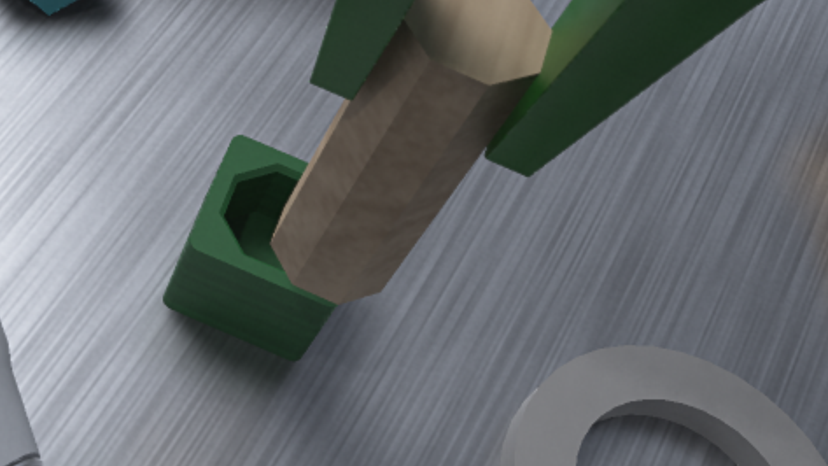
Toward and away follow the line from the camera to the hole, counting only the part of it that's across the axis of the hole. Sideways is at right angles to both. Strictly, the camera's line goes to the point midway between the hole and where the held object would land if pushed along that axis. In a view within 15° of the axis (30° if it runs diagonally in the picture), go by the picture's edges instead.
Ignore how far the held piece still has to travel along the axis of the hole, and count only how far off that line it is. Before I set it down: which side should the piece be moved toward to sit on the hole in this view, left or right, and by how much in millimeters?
Left, 7.0 millimeters
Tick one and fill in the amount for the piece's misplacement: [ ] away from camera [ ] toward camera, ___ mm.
Toward camera, 9.2 mm
